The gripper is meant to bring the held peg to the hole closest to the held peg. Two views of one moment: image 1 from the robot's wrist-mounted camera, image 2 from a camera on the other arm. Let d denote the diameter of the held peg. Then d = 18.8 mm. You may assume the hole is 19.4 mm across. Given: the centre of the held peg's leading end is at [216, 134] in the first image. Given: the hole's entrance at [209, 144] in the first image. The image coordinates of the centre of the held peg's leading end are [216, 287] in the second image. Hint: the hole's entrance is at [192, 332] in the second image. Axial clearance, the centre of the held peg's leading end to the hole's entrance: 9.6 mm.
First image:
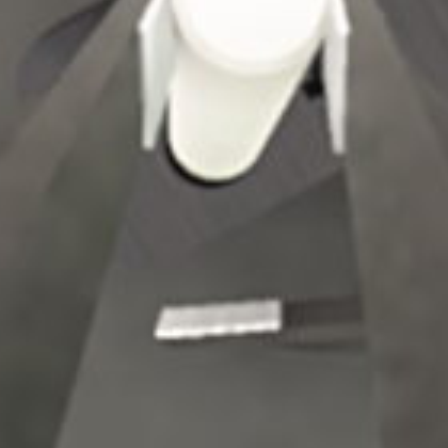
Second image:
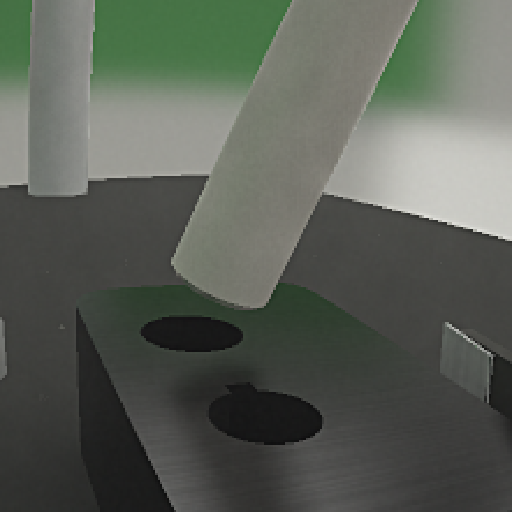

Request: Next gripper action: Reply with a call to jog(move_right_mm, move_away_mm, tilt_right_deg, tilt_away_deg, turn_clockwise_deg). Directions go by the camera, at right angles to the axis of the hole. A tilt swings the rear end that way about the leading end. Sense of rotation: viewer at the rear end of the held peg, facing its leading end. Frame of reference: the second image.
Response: jog(-4.1, 1.7, -21, 3, 0)
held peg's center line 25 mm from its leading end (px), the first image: [222, 112]
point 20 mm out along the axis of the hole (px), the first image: [213, 166]
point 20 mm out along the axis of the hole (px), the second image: [197, 227]
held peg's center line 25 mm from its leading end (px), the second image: [276, 161]
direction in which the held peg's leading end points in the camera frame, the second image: [-0.41, 0.83, 0.39]
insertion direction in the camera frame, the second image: [-0.06, 0.92, 0.38]
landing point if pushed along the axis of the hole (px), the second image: [213, 336]
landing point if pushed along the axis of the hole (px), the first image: [214, 125]
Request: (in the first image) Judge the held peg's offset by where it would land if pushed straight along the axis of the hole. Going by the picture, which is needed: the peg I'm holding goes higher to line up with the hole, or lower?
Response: lower
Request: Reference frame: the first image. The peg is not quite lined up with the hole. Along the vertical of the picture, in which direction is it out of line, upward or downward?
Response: Upward
